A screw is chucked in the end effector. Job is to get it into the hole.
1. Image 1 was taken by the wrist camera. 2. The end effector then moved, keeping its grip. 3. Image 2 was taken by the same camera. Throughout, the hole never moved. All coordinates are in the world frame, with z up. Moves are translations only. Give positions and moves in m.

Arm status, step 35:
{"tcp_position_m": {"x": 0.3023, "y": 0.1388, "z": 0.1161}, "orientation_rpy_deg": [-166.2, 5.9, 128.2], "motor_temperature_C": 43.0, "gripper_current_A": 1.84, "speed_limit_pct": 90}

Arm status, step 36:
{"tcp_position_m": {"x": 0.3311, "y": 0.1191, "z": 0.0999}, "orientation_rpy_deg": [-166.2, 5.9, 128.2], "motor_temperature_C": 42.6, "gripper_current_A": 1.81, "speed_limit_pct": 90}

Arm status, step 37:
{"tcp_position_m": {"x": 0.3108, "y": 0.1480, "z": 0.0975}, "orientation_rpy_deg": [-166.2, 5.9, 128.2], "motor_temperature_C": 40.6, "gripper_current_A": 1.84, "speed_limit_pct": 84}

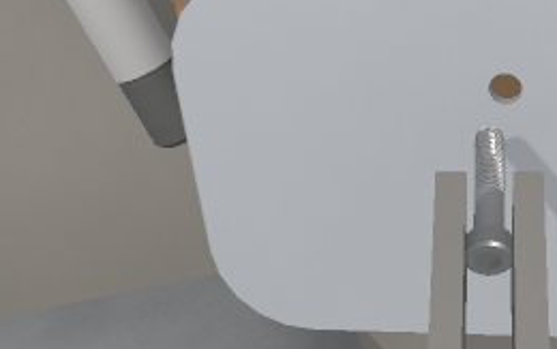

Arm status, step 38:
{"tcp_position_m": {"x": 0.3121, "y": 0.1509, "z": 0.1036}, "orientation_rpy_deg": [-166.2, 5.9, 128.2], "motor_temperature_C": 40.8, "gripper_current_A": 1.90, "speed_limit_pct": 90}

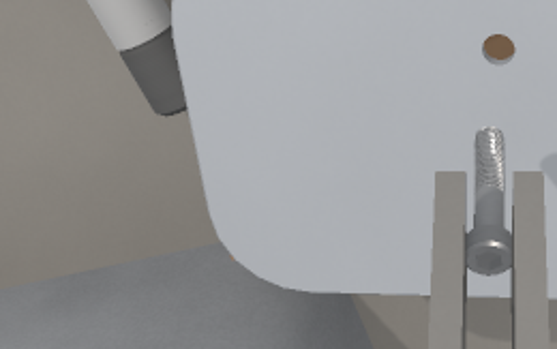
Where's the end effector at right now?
{"x": 0.3121, "y": 0.1509, "z": 0.1036}
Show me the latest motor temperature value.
40.8 C
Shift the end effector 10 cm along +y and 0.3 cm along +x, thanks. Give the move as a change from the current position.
{"x": 0.0030, "y": 0.1000, "z": 0.0000}
